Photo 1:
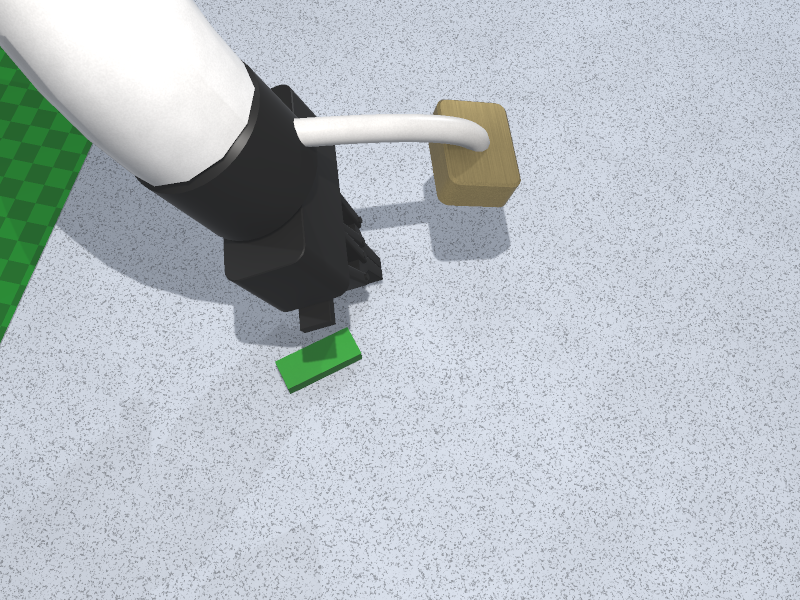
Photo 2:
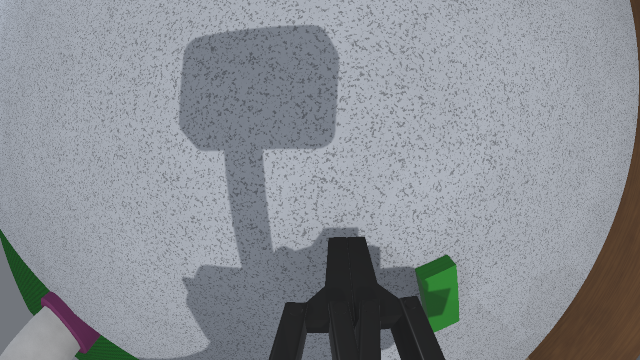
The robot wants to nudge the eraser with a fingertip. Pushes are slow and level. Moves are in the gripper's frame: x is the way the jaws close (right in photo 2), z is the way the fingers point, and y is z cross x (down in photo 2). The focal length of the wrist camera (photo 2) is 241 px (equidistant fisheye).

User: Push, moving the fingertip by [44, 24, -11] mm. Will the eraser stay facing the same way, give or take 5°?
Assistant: No.

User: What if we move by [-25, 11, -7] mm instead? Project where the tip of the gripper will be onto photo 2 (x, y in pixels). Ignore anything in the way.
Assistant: [291, 273]

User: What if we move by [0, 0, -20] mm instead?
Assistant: [348, 287]

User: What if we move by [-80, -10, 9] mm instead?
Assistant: [183, 216]
